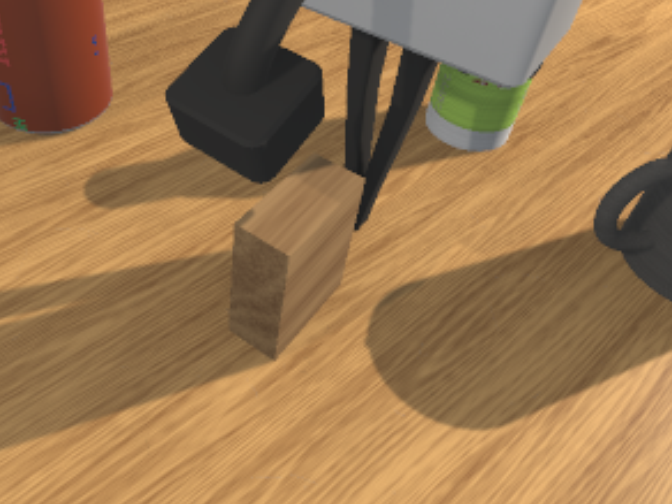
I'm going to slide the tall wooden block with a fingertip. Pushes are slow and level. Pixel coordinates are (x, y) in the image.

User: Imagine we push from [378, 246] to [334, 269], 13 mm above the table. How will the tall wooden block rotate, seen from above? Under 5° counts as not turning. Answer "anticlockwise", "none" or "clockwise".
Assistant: none

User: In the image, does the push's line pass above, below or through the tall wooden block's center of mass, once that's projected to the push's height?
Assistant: Through it

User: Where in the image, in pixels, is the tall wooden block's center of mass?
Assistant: [293, 257]
